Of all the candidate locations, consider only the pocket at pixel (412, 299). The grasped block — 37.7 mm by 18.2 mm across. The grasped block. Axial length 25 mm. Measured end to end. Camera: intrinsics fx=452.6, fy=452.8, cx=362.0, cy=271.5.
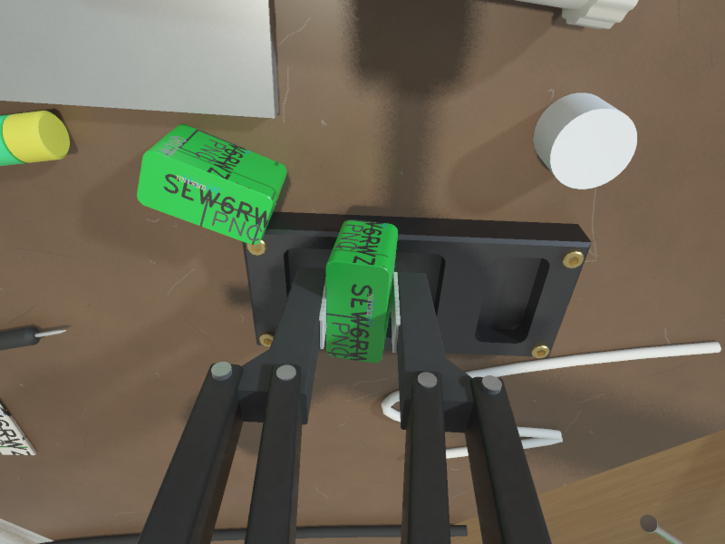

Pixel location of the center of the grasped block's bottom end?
(367, 269)

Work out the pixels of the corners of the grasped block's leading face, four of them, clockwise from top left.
(342, 218), (398, 224), (389, 315), (340, 308)

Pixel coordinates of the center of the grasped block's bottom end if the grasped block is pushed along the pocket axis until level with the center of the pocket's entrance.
(367, 265)

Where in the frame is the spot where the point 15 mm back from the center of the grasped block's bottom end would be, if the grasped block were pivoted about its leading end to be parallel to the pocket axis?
(366, 296)

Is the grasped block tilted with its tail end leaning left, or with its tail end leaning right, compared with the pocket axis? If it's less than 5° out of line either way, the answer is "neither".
left

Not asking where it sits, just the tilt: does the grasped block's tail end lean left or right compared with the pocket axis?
left

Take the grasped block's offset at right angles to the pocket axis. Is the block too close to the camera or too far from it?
Too close
